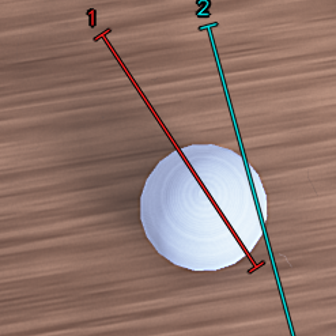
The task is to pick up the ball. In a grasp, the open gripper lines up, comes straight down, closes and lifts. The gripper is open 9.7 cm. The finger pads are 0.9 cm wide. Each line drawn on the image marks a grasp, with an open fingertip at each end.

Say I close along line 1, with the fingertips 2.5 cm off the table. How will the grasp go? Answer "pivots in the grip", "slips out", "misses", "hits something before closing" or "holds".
holds
